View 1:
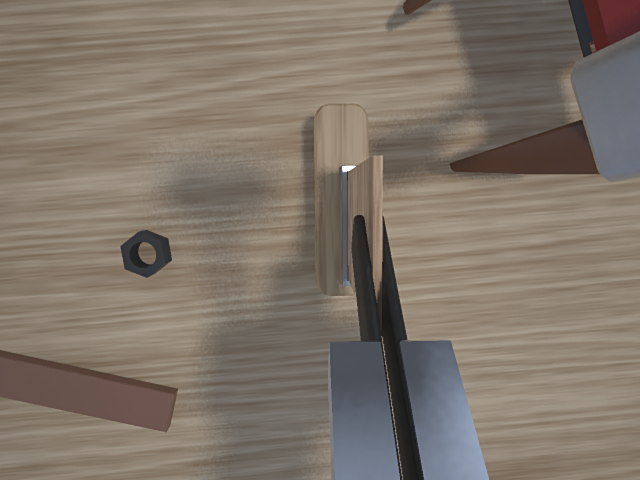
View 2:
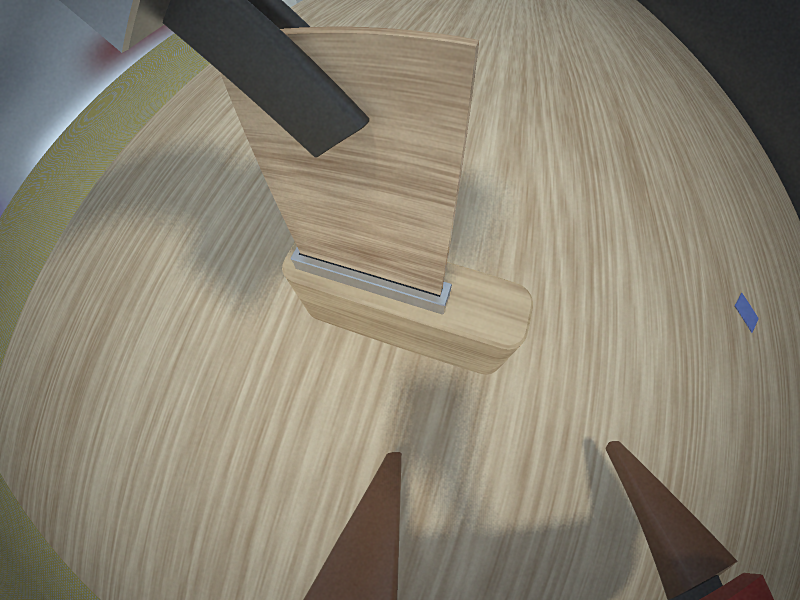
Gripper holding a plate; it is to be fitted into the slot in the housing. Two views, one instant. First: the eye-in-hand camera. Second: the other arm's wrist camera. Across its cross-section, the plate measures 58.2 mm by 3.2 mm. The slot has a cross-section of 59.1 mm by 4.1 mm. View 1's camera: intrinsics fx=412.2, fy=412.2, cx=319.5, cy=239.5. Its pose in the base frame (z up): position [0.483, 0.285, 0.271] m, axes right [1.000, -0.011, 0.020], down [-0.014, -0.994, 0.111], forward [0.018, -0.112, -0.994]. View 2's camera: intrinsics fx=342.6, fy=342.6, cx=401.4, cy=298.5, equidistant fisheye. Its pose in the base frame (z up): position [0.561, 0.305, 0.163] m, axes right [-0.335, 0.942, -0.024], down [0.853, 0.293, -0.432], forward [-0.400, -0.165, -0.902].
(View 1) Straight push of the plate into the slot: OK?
Yes. It's lined up and straight, so push it straight in.
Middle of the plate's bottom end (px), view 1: (351, 226)
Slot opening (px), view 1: (351, 226)
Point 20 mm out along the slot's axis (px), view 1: (355, 229)
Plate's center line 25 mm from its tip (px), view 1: (355, 230)
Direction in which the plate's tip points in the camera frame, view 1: [-0.02, -0.11, 0.99]
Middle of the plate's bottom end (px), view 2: (367, 269)
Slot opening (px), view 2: (366, 269)
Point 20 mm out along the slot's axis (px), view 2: (360, 239)
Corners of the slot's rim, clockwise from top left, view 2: (303, 246), (443, 287), (440, 297), (298, 254)
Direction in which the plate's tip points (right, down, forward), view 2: [0.02, 0.43, 0.90]
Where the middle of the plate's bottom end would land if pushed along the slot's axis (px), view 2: (367, 269)
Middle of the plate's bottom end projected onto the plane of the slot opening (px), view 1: (350, 226)
